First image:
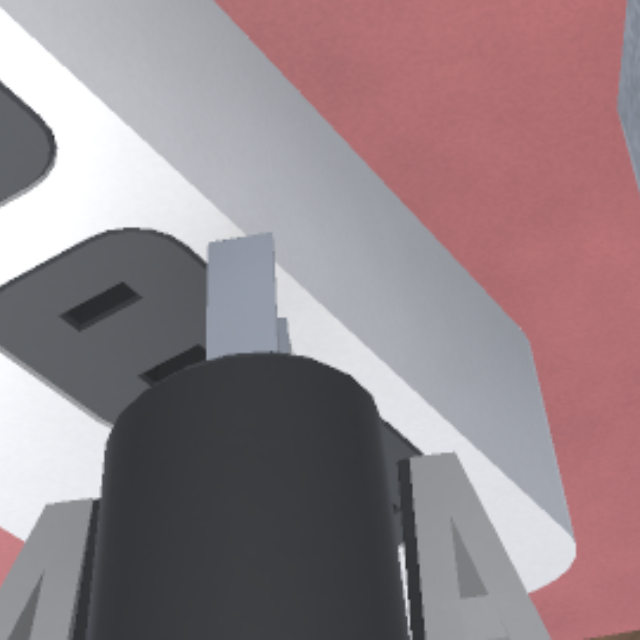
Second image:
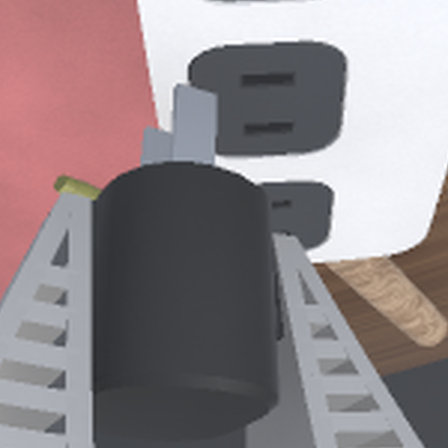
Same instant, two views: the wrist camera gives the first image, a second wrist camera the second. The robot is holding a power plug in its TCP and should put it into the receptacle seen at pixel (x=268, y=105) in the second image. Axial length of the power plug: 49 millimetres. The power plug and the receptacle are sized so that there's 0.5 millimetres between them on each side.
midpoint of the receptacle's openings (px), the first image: (140, 338)
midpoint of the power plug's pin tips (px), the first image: (249, 282)
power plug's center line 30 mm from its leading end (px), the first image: (255, 604)
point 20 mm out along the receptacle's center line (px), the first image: (118, 541)
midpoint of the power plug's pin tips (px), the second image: (178, 111)
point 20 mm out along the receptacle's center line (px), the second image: (277, 215)
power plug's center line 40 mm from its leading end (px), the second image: (166, 352)
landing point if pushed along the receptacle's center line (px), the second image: (178, 109)
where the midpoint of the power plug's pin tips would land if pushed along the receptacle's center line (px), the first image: (249, 279)
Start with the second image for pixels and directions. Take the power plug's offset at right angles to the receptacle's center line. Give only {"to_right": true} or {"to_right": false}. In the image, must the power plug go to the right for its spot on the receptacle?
{"to_right": true}
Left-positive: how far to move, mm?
-13.9 mm
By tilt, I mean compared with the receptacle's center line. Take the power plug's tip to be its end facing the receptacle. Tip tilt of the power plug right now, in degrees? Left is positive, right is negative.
-2°
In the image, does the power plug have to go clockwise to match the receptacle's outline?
No.
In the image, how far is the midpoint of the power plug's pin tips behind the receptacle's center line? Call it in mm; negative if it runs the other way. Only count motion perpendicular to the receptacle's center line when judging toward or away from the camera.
0.5
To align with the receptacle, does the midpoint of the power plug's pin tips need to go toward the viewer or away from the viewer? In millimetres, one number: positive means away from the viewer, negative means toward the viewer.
-0.5
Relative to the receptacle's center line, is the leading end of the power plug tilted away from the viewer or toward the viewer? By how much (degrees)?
0°
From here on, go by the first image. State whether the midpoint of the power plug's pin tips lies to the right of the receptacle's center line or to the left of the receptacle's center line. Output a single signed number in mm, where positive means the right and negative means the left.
10.7
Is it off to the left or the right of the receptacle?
right
